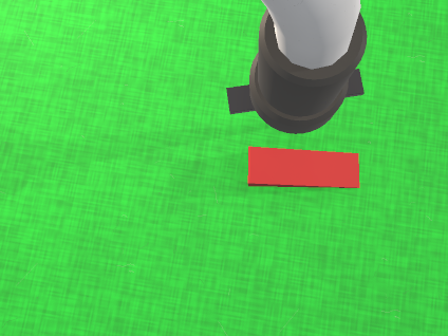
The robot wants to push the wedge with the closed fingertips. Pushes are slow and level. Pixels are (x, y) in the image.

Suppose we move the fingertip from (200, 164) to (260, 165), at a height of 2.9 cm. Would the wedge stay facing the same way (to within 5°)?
Yes.
